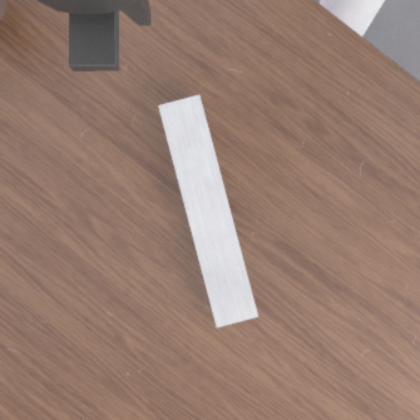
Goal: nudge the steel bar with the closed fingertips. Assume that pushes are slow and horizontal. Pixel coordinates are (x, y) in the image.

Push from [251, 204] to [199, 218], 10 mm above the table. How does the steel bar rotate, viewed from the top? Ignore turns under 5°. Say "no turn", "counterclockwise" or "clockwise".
clockwise
